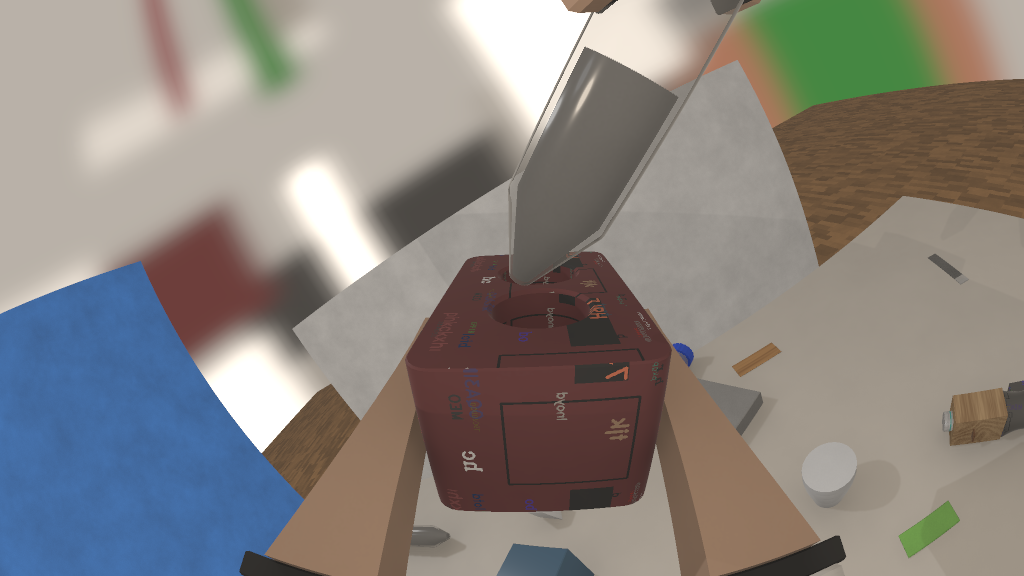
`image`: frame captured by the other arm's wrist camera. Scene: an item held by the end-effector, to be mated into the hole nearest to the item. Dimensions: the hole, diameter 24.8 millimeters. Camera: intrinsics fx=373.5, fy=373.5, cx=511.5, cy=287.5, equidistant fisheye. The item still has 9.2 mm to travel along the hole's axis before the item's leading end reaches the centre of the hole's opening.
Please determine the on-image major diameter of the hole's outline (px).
99 px
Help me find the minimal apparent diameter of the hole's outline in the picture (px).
37 px
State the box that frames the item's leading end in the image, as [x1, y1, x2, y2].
[509, 269, 531, 285]
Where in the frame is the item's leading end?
(520, 277)
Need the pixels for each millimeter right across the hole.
4.0
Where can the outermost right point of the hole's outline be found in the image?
(589, 303)
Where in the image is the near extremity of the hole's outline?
(542, 326)
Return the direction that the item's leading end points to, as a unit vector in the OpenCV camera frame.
[-0.38, 0.70, 0.60]
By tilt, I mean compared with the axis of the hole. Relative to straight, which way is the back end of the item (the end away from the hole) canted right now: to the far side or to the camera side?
Camera side
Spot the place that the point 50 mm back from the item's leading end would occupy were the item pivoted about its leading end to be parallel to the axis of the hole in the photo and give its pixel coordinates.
(506, 55)
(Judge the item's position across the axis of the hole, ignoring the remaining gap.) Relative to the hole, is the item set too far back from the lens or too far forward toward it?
Too far forward toward the lens, 5 mm.
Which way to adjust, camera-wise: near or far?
Far.
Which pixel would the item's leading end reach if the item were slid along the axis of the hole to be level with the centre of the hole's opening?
(522, 314)
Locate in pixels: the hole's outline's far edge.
(538, 289)
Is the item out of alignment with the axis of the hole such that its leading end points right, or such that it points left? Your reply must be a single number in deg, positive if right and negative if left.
-26
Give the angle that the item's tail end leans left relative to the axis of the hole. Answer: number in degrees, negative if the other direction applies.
-26
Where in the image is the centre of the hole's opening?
(540, 305)
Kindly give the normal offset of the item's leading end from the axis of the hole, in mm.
7 mm
